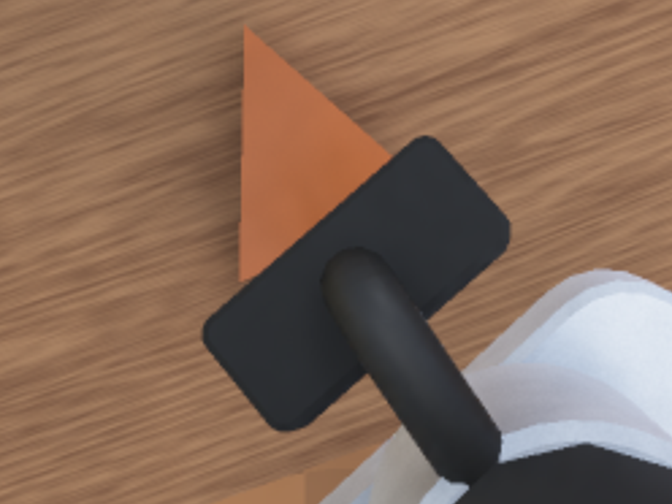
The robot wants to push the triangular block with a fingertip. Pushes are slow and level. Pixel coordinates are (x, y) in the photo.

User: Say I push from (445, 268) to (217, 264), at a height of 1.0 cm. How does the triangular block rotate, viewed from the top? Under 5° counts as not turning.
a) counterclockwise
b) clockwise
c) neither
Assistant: b
